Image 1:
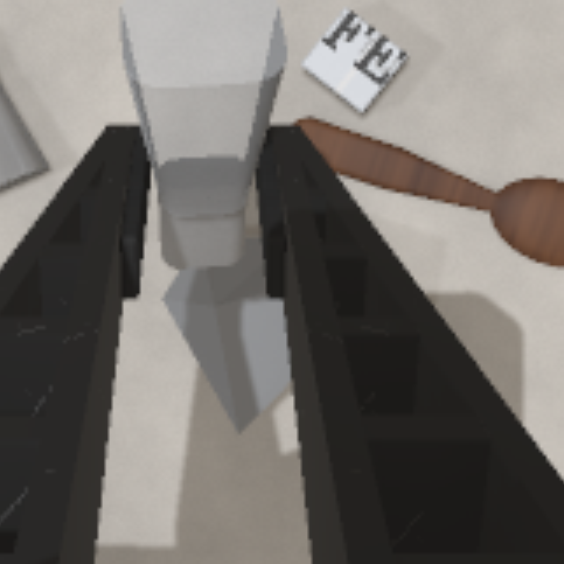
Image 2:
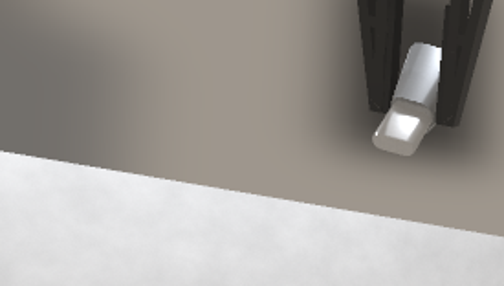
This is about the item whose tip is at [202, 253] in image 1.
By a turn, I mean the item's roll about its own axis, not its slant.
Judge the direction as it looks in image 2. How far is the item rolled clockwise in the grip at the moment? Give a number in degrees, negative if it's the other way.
5

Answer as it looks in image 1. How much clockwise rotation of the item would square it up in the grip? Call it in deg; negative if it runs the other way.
5

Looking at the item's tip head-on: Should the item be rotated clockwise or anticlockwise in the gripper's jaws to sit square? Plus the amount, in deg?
anticlockwise, 5°

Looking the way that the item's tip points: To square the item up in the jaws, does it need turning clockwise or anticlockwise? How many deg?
clockwise, 5°
